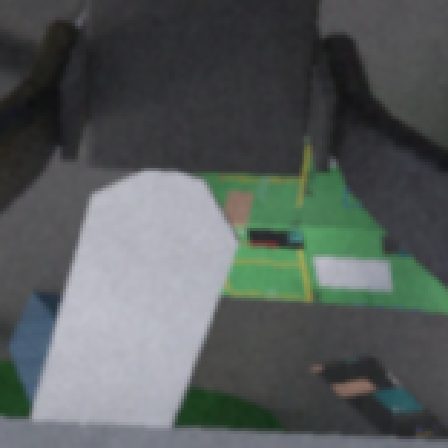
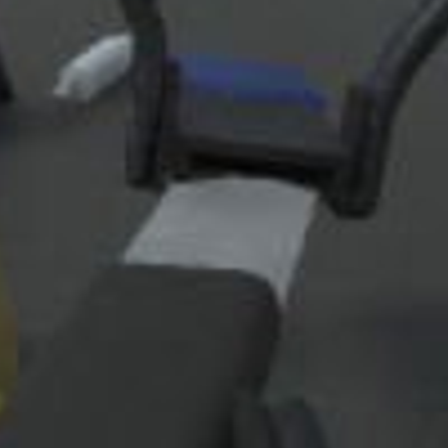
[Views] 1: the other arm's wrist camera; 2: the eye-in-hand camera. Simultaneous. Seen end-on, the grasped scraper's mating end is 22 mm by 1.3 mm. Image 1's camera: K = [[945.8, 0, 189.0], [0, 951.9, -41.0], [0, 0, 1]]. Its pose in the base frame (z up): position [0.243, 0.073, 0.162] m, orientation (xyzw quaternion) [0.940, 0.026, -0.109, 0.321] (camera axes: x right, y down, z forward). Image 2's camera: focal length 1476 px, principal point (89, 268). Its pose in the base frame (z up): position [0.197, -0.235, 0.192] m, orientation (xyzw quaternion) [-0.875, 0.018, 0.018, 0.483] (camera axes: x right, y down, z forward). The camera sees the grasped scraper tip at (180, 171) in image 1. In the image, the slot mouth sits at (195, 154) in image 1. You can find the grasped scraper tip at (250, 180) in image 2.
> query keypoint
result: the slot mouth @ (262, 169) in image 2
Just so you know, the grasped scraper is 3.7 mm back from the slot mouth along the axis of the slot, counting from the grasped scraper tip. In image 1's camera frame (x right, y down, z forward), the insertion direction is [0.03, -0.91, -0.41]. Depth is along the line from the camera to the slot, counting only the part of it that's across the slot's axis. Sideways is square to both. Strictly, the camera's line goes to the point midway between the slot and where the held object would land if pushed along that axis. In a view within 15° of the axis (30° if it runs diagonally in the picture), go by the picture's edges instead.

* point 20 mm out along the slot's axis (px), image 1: (190, 269)
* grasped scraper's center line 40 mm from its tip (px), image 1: (116, 371)
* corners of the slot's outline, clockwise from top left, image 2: (190, 151), (336, 171), (333, 187), (187, 168)
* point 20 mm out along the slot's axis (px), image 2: (277, 204)
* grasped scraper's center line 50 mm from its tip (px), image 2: (202, 275)
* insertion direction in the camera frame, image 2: [0.00, -0.32, 0.95]
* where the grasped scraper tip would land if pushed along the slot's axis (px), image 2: (248, 174)
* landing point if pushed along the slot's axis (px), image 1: (181, 149)
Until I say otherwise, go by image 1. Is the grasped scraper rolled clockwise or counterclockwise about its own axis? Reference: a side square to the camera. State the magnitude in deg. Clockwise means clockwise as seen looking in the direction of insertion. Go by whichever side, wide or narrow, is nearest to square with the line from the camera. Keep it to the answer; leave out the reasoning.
clockwise, 0.9°
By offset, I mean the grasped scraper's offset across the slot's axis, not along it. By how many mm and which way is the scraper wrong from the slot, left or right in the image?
2.1 mm left
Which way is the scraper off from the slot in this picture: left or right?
left
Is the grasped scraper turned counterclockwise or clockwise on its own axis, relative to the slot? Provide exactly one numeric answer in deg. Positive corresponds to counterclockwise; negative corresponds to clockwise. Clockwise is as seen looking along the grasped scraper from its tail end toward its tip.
7.5
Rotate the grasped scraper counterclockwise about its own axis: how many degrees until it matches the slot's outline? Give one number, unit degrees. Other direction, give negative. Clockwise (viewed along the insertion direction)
-7.5
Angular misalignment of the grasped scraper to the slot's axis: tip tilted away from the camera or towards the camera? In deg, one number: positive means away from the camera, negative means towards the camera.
-1.1
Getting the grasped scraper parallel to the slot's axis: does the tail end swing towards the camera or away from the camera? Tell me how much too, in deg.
towards, 1.1°
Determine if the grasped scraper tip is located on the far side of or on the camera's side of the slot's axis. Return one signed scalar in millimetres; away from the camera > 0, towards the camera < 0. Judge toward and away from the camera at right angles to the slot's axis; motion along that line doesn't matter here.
1.1
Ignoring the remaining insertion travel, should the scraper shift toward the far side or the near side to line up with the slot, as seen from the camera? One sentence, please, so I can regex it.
It should shift toward the near side.
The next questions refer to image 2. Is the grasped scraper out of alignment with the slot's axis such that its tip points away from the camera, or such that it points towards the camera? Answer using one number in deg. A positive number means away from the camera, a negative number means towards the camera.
6.2
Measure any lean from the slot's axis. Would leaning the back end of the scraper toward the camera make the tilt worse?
Yes
